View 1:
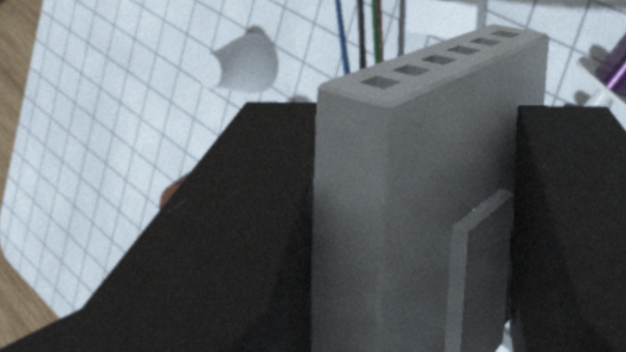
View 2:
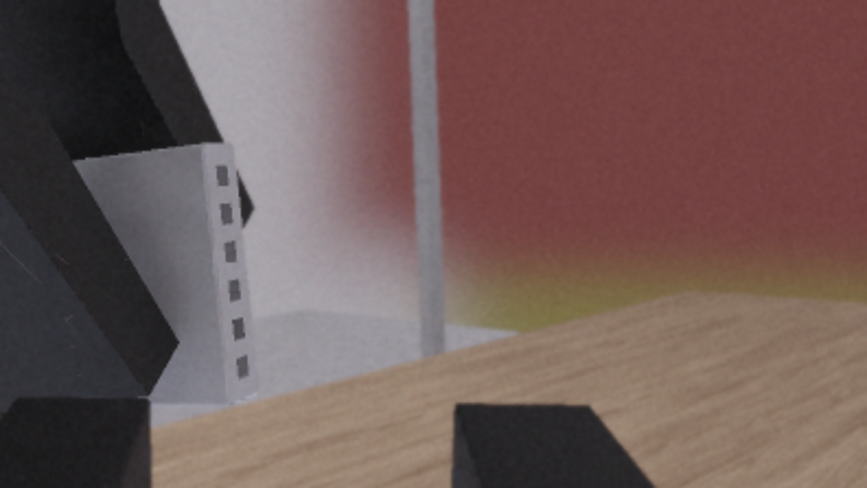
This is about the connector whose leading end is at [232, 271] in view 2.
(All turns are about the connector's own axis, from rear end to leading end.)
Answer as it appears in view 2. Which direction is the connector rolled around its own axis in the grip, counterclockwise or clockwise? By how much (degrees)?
32° clockwise
